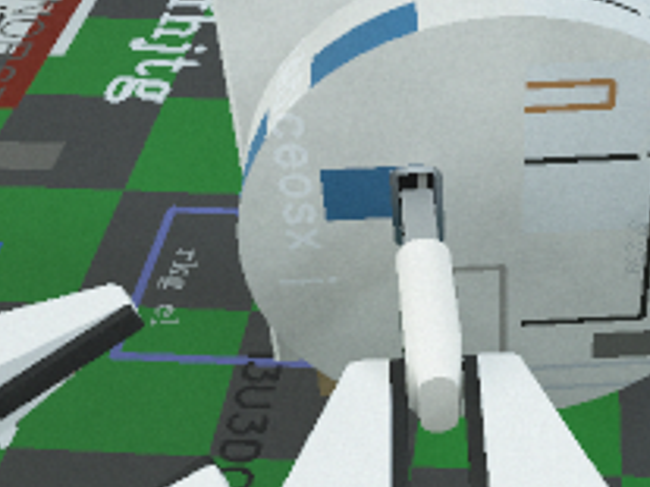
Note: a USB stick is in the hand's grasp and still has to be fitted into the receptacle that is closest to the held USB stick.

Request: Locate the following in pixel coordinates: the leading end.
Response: (418, 219)

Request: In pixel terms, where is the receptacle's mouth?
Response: (417, 207)

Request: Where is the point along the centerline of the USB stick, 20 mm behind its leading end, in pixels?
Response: (429, 320)

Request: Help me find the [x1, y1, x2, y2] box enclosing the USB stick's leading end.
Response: [400, 186, 434, 249]

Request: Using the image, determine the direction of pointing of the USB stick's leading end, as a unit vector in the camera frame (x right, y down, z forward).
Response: [-0.11, -0.68, 0.72]

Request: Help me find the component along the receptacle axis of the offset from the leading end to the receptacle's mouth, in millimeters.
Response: 0.5 mm

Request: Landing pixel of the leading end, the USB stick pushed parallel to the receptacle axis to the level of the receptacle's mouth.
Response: (417, 216)

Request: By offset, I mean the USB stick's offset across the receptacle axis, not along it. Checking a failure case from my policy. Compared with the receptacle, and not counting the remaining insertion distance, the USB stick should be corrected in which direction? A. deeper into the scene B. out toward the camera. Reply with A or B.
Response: B

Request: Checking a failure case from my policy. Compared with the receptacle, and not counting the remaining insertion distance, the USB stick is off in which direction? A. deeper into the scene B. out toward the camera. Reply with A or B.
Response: A

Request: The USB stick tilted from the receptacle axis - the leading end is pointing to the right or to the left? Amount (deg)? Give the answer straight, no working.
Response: Left, 3 degrees

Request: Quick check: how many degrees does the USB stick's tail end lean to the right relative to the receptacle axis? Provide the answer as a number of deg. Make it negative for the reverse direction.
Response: 3

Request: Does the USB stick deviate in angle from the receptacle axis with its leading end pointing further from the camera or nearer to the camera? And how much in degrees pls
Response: Nearer, 2 degrees

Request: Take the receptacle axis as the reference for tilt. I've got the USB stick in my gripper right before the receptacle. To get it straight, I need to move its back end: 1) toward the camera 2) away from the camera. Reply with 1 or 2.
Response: 1

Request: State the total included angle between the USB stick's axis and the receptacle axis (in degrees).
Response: 4 degrees
